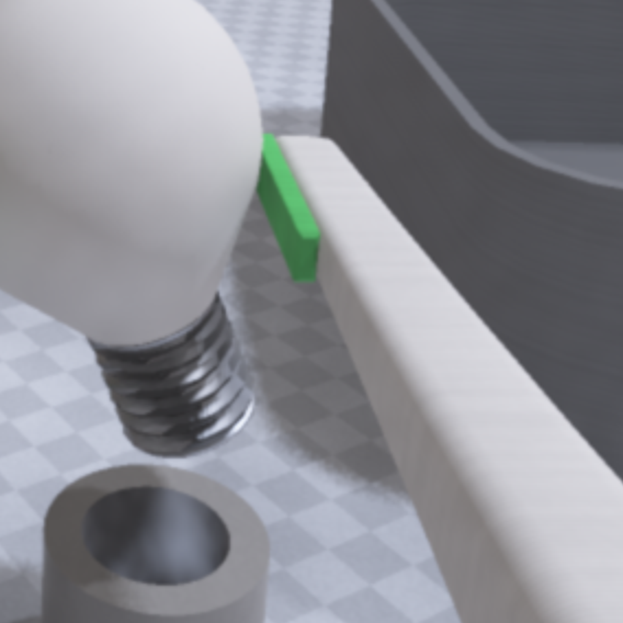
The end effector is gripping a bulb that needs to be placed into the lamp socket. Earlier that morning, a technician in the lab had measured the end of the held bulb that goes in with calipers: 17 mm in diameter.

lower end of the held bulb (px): (190, 413)
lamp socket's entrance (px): (155, 533)
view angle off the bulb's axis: 53 degrees
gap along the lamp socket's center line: 13.5 mm
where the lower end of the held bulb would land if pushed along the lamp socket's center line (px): (185, 507)

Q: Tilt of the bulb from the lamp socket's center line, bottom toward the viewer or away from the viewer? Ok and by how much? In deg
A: 6 degrees away

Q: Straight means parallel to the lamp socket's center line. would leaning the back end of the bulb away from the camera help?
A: yes

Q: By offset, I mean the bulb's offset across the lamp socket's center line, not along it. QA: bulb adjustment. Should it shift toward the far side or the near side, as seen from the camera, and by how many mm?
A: Near side, 5.4 mm

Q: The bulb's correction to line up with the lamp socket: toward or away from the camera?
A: Toward

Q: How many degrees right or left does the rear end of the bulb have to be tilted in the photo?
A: 20° right.

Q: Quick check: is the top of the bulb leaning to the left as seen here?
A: Yes.

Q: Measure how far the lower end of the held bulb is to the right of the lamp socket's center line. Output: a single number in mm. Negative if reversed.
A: 3.5

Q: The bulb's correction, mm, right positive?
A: -3.5 mm
